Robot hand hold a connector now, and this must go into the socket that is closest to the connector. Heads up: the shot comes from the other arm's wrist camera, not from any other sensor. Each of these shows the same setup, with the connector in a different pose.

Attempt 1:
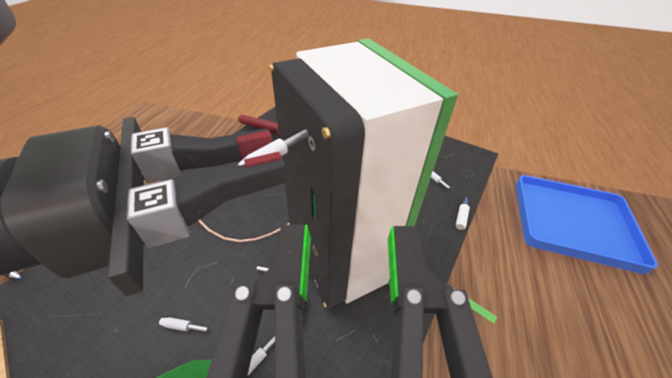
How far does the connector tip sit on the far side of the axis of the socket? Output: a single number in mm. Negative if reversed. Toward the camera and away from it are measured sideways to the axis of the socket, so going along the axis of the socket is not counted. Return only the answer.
-4.5
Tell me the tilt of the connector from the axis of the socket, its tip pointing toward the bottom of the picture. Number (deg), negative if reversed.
-12
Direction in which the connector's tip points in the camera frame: [0.68, -0.50, 0.54]

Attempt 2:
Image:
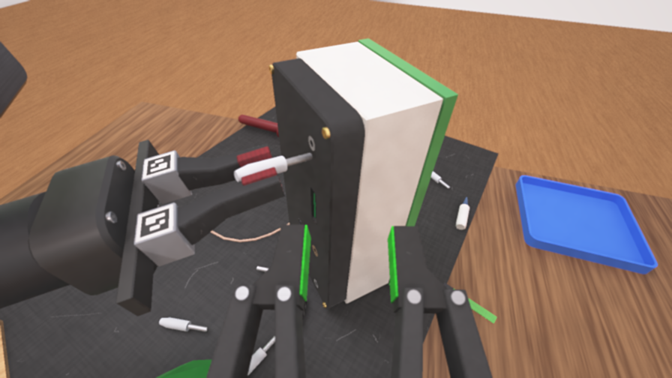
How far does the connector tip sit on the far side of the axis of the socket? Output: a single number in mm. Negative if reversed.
-4.0
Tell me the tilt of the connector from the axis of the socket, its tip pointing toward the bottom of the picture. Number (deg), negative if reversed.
1
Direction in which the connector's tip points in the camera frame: [0.79, -0.28, 0.54]

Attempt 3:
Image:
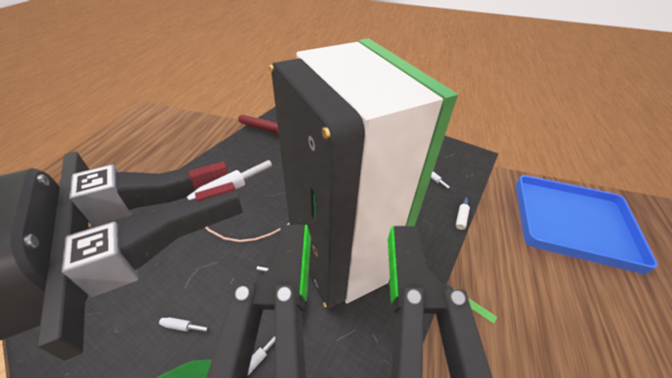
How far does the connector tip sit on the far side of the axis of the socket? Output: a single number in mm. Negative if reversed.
-6.4
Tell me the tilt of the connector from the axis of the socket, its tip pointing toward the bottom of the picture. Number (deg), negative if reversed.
-9
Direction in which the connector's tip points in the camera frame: [0.75, -0.45, 0.48]

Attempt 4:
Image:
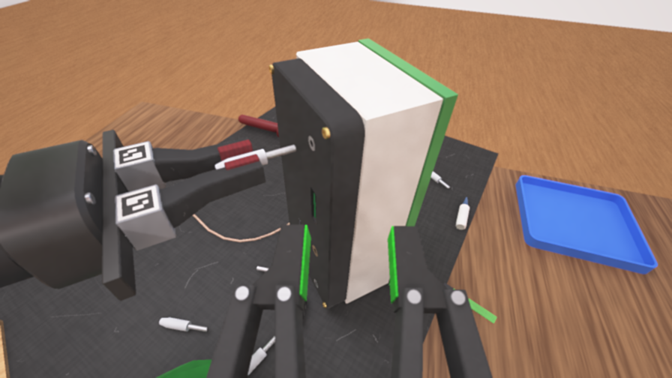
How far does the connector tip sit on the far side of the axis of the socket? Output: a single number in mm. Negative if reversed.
0.0
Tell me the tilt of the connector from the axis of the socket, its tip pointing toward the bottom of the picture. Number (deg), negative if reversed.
0
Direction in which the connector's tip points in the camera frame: [0.88, -0.31, 0.35]

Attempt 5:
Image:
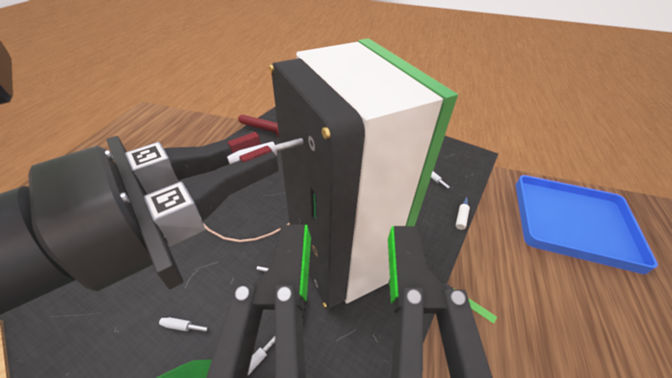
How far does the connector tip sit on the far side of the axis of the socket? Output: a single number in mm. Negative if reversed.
7.5
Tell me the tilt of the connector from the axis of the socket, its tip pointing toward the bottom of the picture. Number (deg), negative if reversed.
0
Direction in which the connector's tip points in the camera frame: [0.88, -0.31, 0.35]

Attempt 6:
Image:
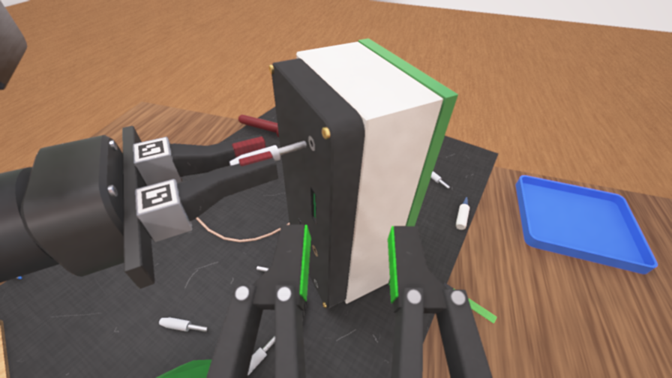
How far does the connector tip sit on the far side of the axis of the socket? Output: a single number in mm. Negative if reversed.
3.5
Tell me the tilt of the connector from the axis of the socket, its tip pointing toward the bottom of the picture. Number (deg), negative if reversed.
-1
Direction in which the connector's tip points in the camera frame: [0.86, -0.33, 0.39]

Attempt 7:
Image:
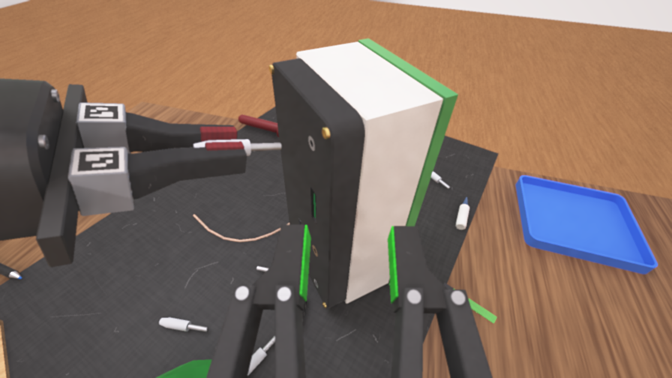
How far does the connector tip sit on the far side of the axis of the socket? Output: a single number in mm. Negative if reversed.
-2.4
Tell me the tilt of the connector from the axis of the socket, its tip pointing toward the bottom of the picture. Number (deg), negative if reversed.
12
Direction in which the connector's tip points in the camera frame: [0.86, -0.11, 0.50]

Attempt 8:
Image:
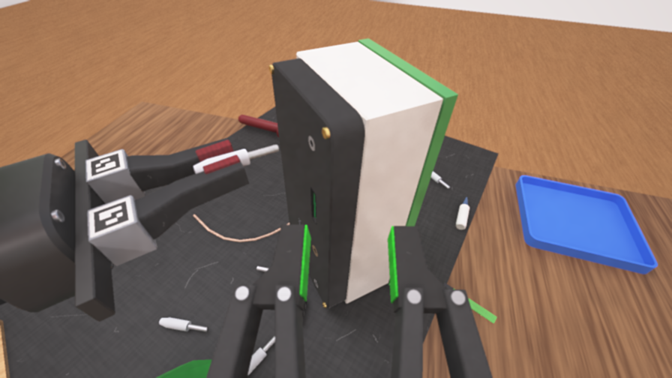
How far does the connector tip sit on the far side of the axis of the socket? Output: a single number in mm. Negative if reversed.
-2.0
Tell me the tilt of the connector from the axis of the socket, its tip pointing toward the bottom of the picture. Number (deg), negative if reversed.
-1
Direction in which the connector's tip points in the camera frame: [0.83, -0.32, 0.45]
